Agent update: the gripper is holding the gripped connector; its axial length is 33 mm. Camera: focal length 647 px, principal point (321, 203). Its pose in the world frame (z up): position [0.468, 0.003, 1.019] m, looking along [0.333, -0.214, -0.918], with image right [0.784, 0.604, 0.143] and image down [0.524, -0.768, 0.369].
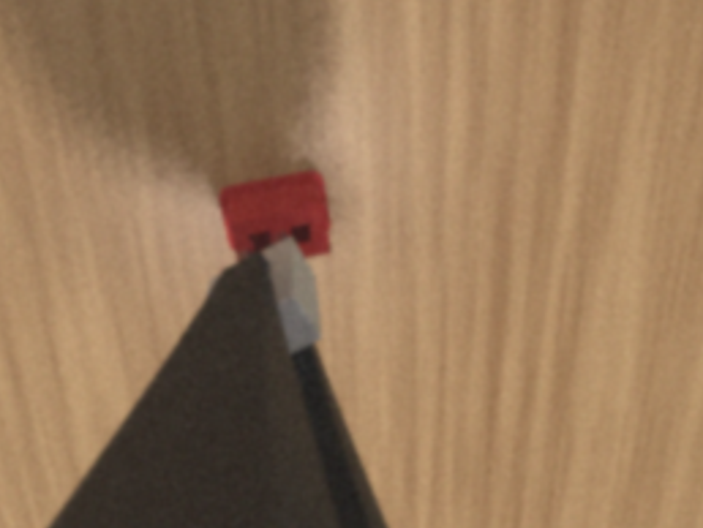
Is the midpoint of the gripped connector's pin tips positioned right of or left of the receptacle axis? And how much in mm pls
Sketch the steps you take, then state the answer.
Tip at (264, 246), receptacle at (281, 238)
Gap along the axis ≈ 0.6 mm
Pushed straight in, it lands at (263, 245)
Its miss has a component of 18.1 px left
Scale that way ≈ 5.0 px/mm
Offset = 18.1 / 5.0 = 3.6 mm
Answer: 3.6 mm left

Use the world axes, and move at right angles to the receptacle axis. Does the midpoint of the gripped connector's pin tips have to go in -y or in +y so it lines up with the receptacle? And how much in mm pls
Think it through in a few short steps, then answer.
Move right ≈ 3.6 mm, along [0.71, 0.71, 0.00]
Move away from the camera ≈ -0.7 mm, along [0.71, -0.71, 0.00]
y: 3.6 × 0.71 + -0.7 × -0.71 = 3.1 mm
Answer: 3.1 mm +y

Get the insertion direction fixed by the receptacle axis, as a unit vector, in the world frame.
[0.00, 0.00, -1.00]

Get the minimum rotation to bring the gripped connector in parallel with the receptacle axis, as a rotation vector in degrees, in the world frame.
[-4, 3, 0]

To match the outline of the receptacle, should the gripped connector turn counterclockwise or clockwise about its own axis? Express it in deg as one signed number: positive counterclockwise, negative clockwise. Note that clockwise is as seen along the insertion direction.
-20

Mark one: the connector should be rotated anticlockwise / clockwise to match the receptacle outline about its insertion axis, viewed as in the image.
clockwise

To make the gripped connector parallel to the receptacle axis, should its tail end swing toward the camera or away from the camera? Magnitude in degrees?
Unclear from this view: somewhere between 24 deg toward and 5 deg away. I'd look again from closer, or from another side.

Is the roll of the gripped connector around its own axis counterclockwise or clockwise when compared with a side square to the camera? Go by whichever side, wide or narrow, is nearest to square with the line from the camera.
Counterclockwise

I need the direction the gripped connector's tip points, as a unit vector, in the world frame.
[0.06, 0.06, -1.00]

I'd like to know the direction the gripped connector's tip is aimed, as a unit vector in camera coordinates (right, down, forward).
[-0.06, -0.38, 0.92]

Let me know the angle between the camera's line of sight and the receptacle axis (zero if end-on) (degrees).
25

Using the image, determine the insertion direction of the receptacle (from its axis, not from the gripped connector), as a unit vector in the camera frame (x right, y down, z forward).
[-0.14, -0.37, 0.92]

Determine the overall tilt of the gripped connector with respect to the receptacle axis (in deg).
5
